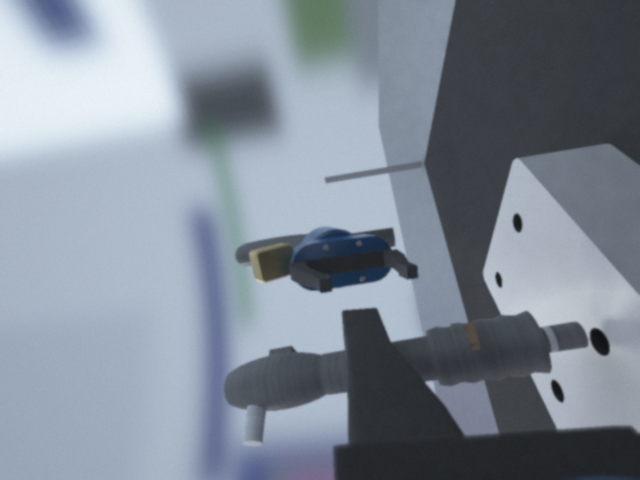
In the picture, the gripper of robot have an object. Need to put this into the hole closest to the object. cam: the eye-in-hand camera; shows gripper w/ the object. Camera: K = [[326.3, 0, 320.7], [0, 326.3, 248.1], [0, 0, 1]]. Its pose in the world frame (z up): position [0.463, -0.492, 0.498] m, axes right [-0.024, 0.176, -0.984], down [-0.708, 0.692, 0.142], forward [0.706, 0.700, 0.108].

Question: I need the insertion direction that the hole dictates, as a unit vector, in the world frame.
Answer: [0.00, 0.00, -1.00]

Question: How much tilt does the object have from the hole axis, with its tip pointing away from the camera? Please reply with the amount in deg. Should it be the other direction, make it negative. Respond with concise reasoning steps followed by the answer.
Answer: If it were straight, the object would be seen about 61° from end-on
It's seen about 71° from end-on
Its tail end leans 71 - 61 = 10° further from the camera, so its tip points nearer to the camera
So: -10

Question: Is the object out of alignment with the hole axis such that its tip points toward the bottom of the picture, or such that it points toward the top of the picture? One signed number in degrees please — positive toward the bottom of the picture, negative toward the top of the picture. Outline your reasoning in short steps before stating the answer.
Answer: Tip at (581, 334)
50 mm back along its center line: (382, 365)
If it were straight, that would be at (377, 355)
The difference has a component of 9.9 px toward the bottom of the picture
At about 3.88 px/mm, that's 9.9 / 3.88 = 2.6 mm
Its tail end leans asin(2.6 / 50) = 3° that way, so its tip points toward the top of the picture
So: -3

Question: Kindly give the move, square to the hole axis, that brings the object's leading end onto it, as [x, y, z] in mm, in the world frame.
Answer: [-1.9, 1.1, 0.0]

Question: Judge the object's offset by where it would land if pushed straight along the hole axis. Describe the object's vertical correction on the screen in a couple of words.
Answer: Move it down
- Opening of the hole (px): (599, 341)
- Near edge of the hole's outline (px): (608, 340)
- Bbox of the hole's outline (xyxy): [589, 327, 610, 356]
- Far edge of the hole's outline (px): (590, 342)
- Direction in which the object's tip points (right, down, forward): [0.93, -0.25, -0.26]
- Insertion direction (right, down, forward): [0.98, -0.14, -0.11]
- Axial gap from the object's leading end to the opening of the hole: 3.5 mm
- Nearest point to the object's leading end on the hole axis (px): (584, 343)
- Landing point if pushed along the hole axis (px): (596, 332)
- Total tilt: 11 deg
